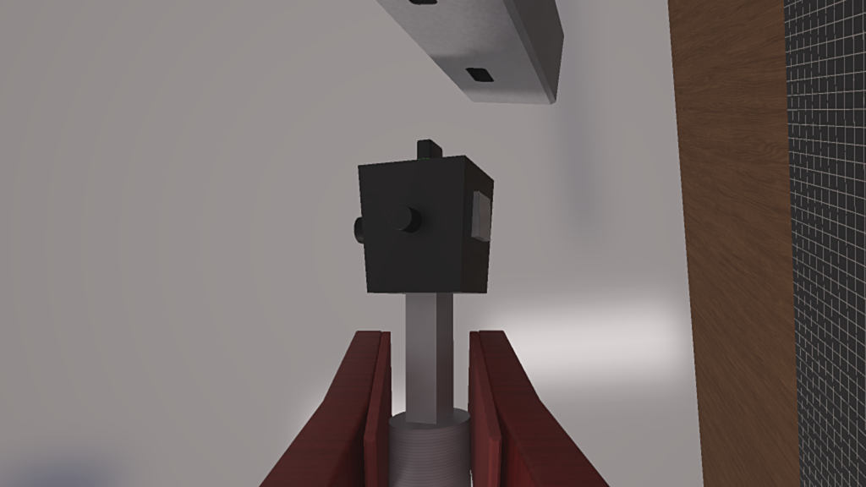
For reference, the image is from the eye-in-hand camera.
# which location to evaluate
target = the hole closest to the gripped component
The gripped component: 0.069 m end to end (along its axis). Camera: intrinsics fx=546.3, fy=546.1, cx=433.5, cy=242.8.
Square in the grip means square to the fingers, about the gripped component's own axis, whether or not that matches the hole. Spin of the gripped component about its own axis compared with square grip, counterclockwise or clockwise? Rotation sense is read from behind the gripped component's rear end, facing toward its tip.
counterclockwise
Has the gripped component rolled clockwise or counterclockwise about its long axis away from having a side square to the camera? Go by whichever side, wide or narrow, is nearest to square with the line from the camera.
counterclockwise
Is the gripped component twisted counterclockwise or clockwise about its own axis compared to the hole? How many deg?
1° counterclockwise
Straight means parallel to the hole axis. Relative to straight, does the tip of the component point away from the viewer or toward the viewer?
away
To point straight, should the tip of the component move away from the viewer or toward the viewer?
toward
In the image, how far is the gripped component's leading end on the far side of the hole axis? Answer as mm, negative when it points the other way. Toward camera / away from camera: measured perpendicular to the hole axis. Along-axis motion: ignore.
-1.3
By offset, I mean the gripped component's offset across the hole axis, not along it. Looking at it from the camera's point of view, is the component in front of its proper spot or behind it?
front
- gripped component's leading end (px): [430, 144]
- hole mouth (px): [480, 75]
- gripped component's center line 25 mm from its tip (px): [430, 272]
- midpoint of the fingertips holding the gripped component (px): [430, 386]
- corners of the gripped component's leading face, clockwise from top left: [416, 140], [430, 138], [443, 148], [429, 150]
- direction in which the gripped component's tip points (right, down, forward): [0.00, -0.99, 0.11]
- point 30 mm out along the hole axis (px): [461, 226]
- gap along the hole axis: 15.0 mm
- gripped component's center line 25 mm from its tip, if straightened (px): [414, 271]
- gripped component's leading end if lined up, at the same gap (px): [470, 150]
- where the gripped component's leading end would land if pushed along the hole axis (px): [439, 68]
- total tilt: 10°
